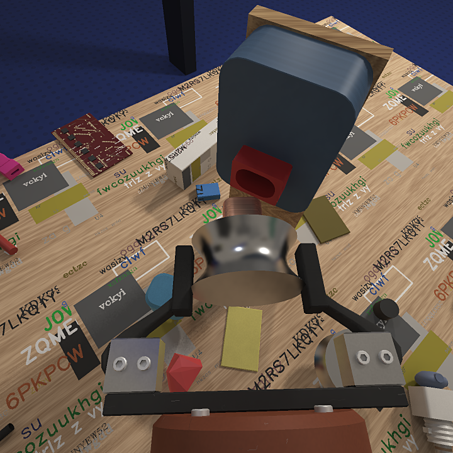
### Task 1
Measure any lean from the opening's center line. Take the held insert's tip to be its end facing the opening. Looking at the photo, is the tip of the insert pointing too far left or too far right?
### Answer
It's pointing too far left.
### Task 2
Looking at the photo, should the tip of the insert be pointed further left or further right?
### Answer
It should be pointed further right.
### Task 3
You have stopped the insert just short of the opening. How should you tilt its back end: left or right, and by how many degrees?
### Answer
Left, 28°
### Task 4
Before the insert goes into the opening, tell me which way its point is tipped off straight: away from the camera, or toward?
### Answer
Away
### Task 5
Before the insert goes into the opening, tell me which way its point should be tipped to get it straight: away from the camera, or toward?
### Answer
Toward
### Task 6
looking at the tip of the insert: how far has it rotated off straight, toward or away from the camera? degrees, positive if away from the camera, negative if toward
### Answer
+9°
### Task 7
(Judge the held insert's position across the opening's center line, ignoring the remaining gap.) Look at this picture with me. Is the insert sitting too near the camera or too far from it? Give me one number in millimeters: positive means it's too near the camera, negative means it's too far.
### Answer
-3.6 mm
